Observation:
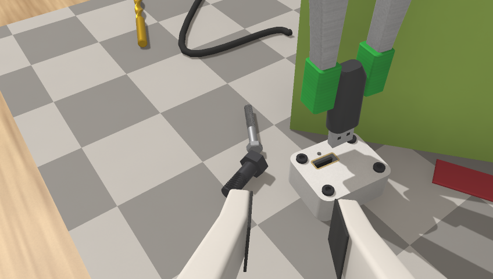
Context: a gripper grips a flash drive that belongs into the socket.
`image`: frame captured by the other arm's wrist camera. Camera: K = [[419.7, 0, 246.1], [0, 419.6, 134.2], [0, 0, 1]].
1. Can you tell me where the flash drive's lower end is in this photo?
(339, 141)

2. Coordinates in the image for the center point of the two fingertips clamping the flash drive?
(342, 95)

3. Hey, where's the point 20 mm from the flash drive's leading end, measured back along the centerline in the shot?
(343, 111)

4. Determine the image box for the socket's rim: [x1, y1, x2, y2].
[311, 153, 338, 168]

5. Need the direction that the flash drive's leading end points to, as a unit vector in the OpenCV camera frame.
[0.07, 0.69, 0.72]

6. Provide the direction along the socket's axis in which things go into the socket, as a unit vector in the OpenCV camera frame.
[0.01, 0.71, 0.70]

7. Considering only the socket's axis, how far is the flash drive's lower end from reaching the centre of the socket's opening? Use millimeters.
7.1 mm

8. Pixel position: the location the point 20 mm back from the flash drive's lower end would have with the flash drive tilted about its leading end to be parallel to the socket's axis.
(346, 110)

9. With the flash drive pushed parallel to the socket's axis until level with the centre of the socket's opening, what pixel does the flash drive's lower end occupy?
(337, 150)

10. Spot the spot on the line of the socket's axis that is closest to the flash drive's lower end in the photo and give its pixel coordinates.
(326, 151)

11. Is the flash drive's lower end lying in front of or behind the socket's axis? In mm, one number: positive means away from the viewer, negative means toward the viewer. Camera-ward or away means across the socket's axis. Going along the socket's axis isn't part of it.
8.4

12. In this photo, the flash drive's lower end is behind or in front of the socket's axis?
behind

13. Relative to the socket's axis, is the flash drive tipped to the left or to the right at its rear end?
left

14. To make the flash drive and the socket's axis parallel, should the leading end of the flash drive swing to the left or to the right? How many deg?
3° left

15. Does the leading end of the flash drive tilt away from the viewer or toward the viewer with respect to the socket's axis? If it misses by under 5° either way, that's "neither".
neither

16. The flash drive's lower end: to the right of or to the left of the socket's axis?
right

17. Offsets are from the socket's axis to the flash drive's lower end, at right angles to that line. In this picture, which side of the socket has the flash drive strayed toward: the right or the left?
It has strayed toward the right.

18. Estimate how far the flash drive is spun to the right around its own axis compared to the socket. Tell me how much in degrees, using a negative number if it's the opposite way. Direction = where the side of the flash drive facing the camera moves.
0
